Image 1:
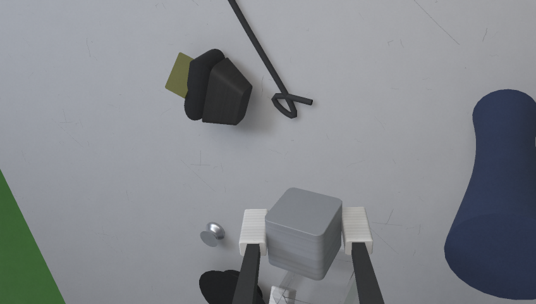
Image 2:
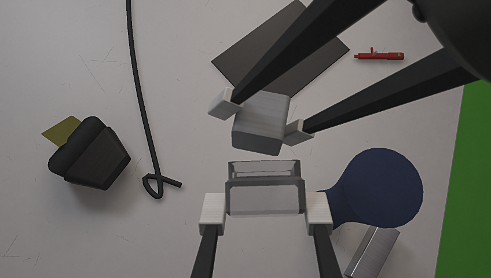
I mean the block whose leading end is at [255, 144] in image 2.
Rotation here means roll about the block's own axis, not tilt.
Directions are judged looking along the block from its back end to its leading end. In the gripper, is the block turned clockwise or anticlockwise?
clockwise
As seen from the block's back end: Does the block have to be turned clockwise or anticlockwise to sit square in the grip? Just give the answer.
anticlockwise
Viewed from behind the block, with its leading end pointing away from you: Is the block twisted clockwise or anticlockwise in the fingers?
clockwise
